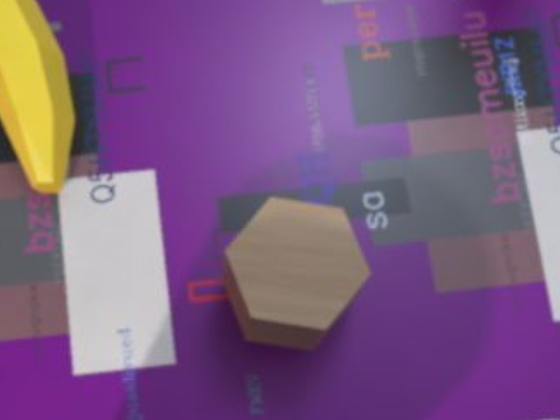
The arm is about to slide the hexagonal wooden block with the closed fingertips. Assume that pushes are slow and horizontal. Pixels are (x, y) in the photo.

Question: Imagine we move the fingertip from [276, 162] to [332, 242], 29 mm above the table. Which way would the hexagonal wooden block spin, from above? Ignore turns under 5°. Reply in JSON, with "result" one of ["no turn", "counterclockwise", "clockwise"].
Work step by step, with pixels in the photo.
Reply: In the photo, it goes mostly down.
The center of mass is at [292, 277]. Projected to the push's height, it's at [296, 267].
The push's line passes right of the center of mass.
Pushing down, right of the center of mass, turns it clockwise.
Answer: {"result": "clockwise"}
